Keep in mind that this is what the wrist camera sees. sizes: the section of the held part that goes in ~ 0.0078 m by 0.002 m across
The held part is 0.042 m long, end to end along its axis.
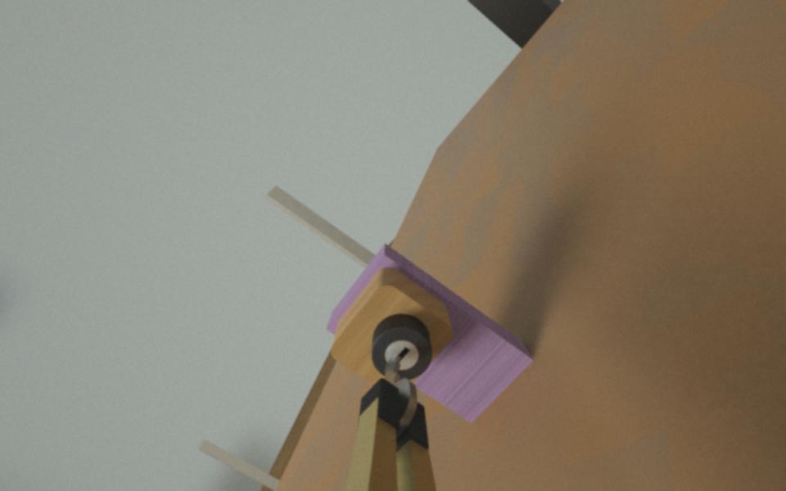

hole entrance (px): x=401, y=355
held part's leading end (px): x=393, y=357
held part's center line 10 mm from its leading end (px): x=393, y=372
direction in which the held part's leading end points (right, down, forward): [0.00, -0.29, 0.96]
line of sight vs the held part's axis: 33.1°
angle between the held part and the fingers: 0.0°
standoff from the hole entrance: 2 mm
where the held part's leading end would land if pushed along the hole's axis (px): x=393, y=355
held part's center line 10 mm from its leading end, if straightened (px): x=393, y=372

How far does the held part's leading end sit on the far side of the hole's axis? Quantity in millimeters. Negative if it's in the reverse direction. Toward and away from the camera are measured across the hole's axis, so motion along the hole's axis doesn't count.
0
